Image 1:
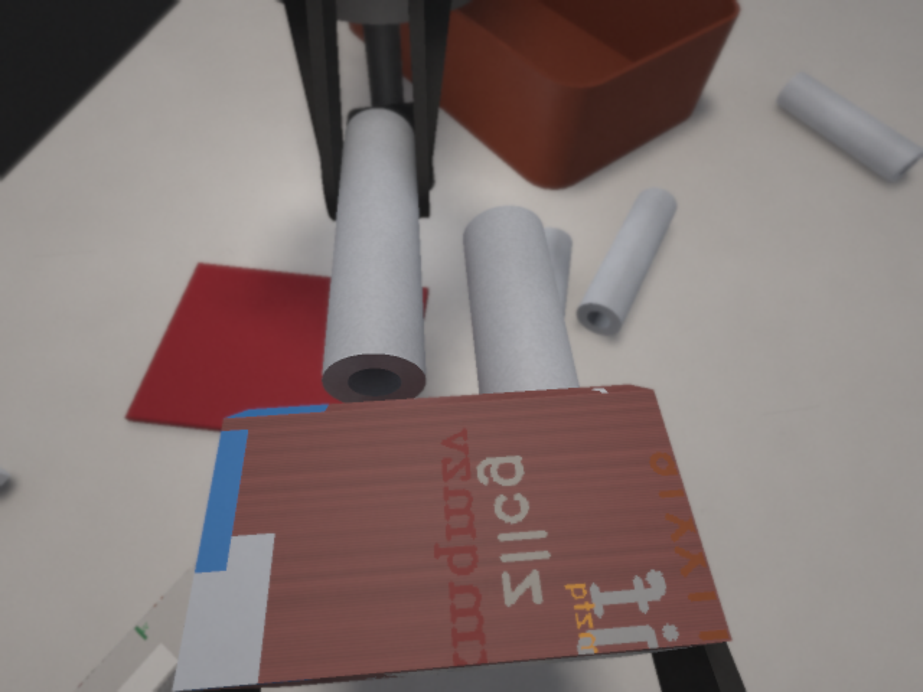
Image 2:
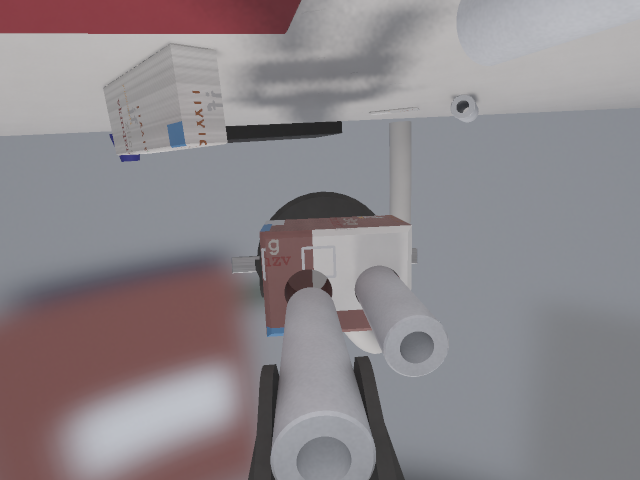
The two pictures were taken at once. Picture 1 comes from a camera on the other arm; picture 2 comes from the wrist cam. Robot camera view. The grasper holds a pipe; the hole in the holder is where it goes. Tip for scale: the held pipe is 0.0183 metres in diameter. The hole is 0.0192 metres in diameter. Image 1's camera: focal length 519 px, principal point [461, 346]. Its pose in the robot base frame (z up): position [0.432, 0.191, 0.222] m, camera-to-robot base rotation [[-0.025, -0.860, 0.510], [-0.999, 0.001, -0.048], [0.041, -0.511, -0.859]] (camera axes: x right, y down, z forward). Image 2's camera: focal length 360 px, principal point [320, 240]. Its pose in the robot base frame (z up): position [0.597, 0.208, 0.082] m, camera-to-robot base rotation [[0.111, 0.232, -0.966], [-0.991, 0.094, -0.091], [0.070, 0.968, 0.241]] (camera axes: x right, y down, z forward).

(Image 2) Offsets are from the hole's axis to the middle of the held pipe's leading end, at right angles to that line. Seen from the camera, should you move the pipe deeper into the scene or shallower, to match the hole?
Shallower
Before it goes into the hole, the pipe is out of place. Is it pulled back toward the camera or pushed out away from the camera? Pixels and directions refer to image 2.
Pushed out
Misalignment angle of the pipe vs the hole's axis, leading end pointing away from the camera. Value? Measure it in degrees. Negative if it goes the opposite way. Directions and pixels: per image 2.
2
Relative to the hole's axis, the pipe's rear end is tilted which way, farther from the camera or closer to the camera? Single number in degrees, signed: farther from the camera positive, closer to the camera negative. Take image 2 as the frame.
-2
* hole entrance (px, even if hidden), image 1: [374, 446]
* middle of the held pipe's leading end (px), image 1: [374, 382]
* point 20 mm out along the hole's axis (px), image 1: [375, 348]
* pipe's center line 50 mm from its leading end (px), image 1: [378, 199]
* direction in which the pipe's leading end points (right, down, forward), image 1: [0.08, 0.81, -0.58]
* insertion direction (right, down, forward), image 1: [0.08, 0.84, -0.54]
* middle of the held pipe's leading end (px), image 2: [310, 311]
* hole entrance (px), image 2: [308, 292]
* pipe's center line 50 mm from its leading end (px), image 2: [317, 385]
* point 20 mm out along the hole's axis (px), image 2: [310, 312]
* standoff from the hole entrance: 10.5 mm
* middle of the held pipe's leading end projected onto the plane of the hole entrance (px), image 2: [309, 300]
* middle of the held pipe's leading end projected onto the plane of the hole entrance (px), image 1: [373, 437]
